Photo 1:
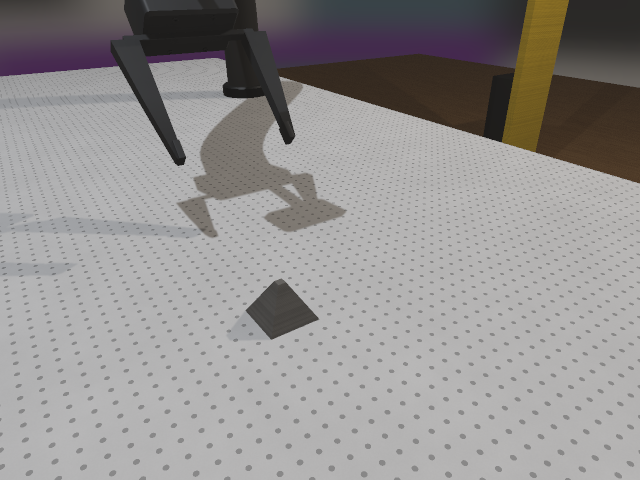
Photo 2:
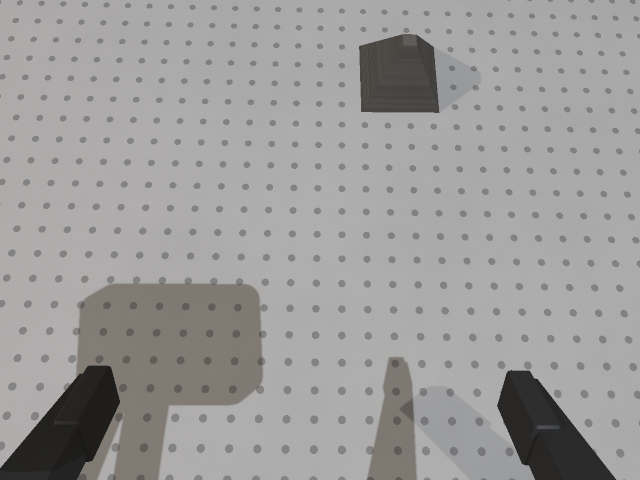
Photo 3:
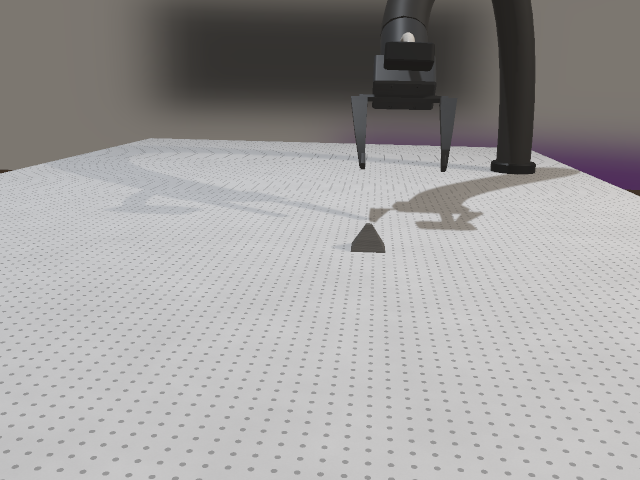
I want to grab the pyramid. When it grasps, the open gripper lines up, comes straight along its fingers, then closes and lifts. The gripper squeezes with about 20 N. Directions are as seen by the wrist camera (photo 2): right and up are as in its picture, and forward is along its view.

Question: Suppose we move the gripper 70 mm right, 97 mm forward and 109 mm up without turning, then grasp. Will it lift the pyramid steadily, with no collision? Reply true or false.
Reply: false
